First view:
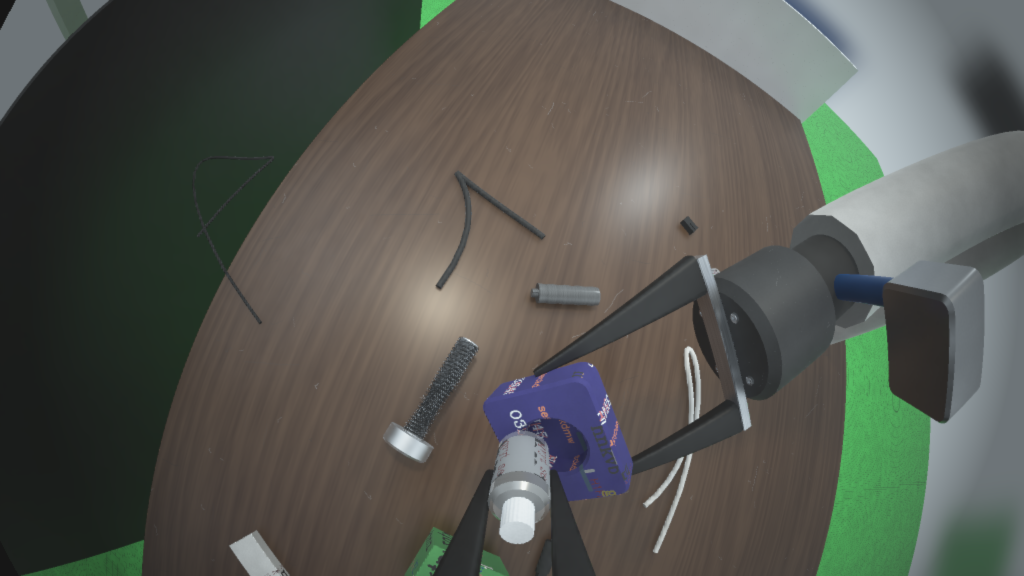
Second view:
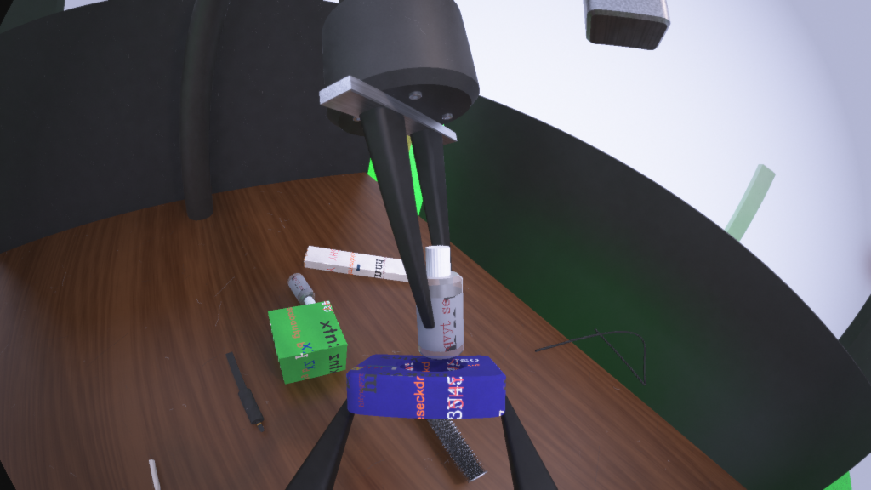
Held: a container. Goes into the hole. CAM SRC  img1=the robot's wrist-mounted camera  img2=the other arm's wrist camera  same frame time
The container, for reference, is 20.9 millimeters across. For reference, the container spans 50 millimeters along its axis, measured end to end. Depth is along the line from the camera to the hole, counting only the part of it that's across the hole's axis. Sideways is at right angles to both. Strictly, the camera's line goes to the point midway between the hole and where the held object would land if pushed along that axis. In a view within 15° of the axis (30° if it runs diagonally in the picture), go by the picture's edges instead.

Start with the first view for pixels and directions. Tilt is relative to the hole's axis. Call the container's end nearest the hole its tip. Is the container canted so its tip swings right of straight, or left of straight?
Left

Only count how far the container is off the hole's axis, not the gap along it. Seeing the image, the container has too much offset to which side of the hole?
The left

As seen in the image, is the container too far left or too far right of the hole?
Too far left

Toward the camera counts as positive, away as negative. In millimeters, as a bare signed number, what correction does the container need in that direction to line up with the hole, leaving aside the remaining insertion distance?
5

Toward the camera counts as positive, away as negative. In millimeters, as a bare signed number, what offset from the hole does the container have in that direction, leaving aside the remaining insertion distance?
-5

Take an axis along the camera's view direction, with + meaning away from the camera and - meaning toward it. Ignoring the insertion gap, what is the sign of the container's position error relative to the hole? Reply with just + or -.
+

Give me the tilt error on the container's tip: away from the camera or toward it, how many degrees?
Away from the camera, 12°

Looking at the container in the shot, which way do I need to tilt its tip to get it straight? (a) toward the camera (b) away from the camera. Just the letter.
a
